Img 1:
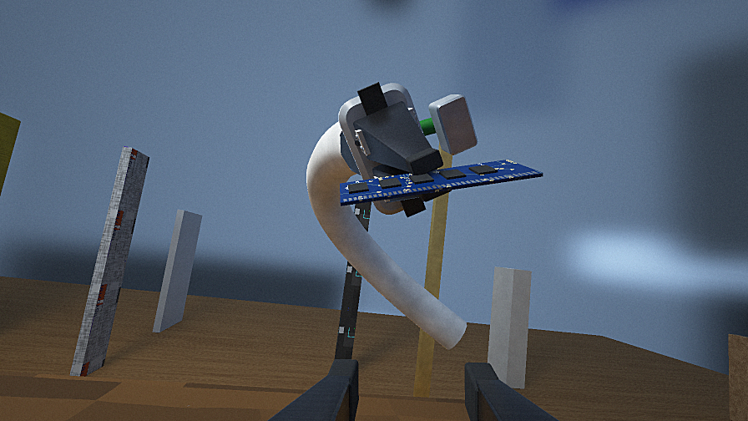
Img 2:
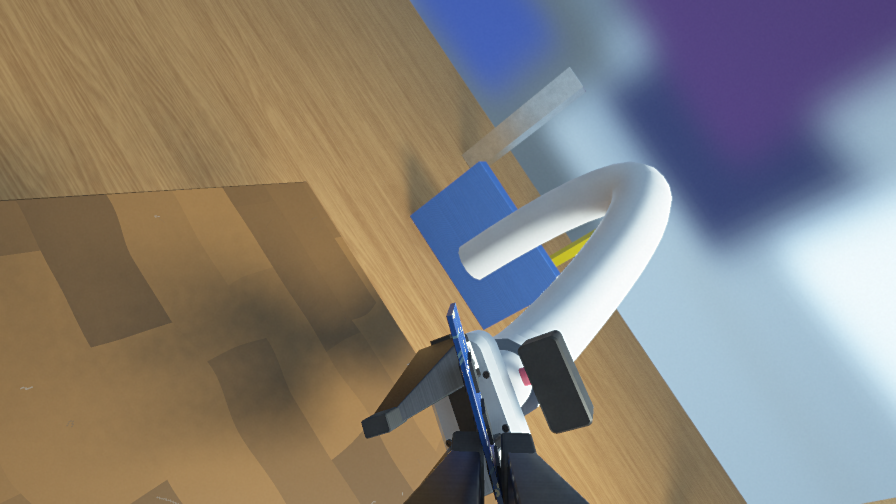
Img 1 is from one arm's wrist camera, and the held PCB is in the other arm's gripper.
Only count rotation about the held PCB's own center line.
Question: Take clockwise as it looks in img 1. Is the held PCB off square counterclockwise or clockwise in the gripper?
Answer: clockwise
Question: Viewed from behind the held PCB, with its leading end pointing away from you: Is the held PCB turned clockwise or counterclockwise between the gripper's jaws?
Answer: counterclockwise
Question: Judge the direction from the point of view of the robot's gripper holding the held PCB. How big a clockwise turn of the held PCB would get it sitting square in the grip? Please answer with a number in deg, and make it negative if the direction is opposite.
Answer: 15
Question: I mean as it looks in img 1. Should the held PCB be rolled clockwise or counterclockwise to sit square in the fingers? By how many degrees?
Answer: counterclockwise, 15 degrees
